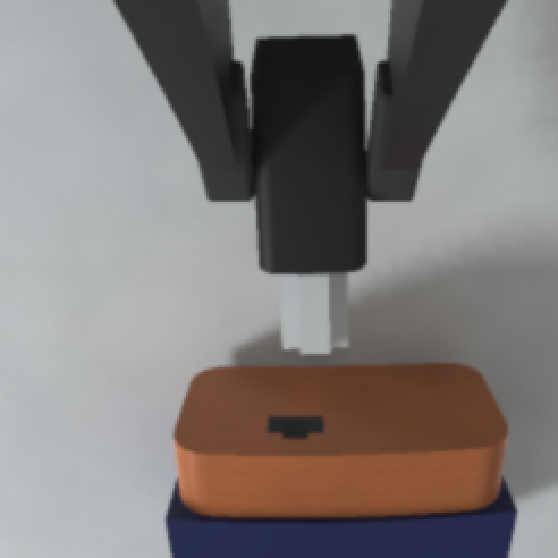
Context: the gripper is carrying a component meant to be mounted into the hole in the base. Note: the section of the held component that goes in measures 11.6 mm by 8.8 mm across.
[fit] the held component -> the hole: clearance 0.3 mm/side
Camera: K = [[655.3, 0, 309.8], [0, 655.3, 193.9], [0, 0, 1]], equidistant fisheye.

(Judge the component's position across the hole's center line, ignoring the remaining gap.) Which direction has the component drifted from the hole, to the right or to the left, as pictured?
It has drifted to the right.
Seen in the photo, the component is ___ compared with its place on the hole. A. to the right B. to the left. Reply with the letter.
A
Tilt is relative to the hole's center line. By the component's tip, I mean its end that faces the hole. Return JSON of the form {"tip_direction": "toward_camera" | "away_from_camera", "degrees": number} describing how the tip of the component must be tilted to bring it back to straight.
{"tip_direction": "toward_camera", "degrees": 2}
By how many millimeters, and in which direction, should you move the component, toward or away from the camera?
13.0 mm away from the camera
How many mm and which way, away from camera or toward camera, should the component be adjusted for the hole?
13.0 mm away from the camera.
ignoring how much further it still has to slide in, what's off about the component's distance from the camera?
it's too close
